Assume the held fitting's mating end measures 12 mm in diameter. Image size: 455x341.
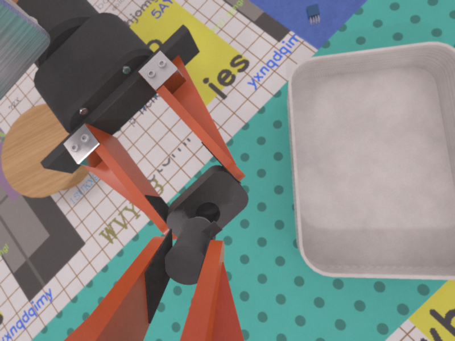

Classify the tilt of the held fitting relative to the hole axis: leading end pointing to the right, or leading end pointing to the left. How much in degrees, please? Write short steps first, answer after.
Leading end at (200, 227)
20 mm back along its center line: (191, 252)
If it were straight, that would be at (202, 248)
The difference has a component of 11.8 px to the left
At about 2.53 px/mm, that's 11.8 / 2.53 = 4.7 mm
Its rear end leans asin(4.7 / 20) = 14° that way, so its leading end points to the right
So: 14 deg right
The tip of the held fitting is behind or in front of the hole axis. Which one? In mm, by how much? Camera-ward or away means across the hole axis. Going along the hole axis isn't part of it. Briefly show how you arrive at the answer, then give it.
Leading end at (200, 227), hole at (208, 214)
Gap along the axis ≈ 8.0 mm
Pushed straight in, it lands at (199, 220)
Its miss has a component of 5.2 px away from the viewer
Scale that way ≈ 1.87 px/mm
Offset = 5.2 / 1.87 = 2.8 mm
So: 2.8 mm behind
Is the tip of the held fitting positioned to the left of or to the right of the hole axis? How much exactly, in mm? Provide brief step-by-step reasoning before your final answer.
Leading end at (200, 227), hole at (208, 214)
Gap along the axis ≈ 8.0 mm
Pushed straight in, it lands at (199, 220)
Its miss has a component of 9.7 px to the left
Scale that way ≈ 2.0 px/mm
Offset = 9.7 / 2.0 = 4.8 mm
So: 4.8 mm left
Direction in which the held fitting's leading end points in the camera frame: [0.10, -0.27, 0.96]
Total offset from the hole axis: 5.6 mm
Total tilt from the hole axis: 14 deg
